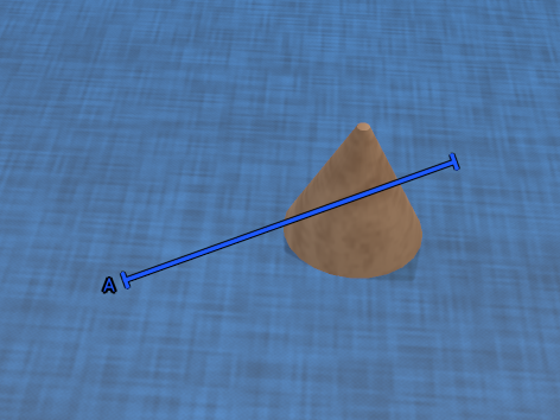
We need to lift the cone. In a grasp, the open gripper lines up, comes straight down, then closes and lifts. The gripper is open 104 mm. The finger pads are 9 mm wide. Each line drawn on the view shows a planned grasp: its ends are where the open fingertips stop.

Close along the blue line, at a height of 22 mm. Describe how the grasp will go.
A finger catches its edge, and pushes it aside.
